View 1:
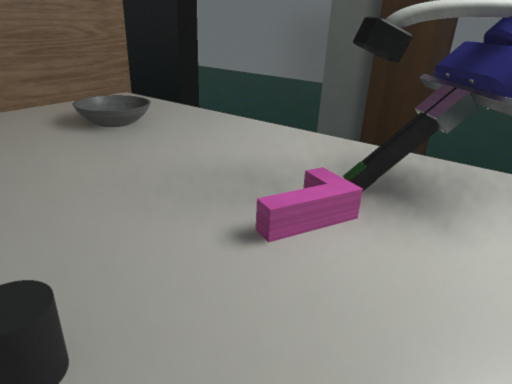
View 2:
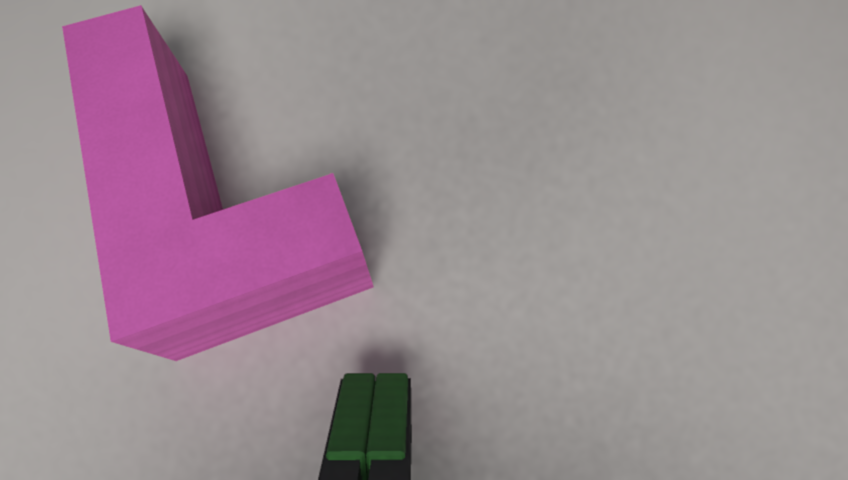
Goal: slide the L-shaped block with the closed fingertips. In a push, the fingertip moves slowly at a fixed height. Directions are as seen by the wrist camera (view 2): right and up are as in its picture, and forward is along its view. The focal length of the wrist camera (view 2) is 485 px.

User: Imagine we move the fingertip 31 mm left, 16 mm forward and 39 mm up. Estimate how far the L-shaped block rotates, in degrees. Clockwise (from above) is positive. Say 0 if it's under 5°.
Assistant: -9

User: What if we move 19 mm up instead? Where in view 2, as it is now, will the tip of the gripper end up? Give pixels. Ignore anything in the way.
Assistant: (377, 322)

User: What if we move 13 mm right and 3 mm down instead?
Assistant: (433, 419)
